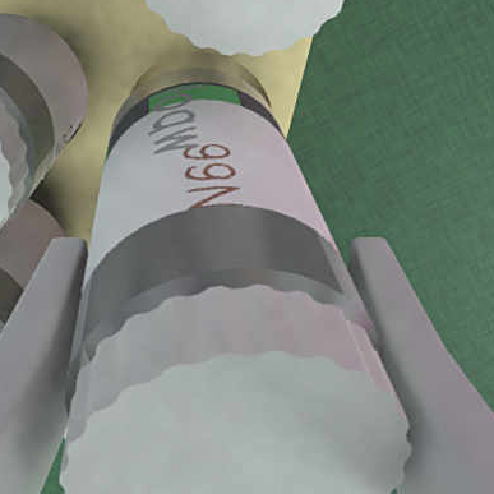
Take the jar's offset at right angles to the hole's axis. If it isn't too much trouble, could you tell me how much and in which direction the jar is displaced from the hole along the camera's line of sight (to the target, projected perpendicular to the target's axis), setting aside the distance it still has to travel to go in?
3.4 mm toward the camera

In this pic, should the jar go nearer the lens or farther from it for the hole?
Farther

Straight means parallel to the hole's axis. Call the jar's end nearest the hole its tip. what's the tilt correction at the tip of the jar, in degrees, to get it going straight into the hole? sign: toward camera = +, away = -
-4.4°

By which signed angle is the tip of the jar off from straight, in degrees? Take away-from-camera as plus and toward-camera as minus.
-4.4°

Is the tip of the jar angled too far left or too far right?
Too far left
